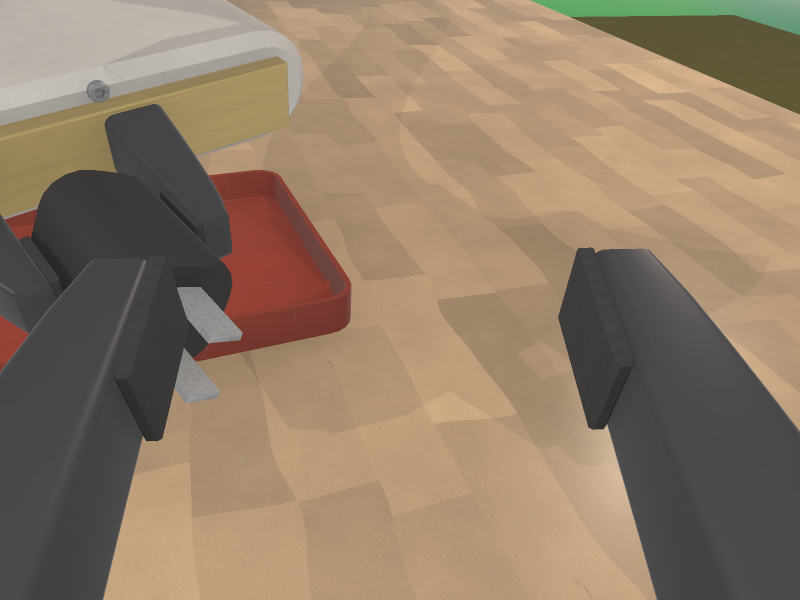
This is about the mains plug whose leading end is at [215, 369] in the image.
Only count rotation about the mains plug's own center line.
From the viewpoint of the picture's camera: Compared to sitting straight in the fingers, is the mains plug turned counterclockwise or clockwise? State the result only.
clockwise
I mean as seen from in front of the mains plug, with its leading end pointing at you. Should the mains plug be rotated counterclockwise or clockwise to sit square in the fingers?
counterclockwise
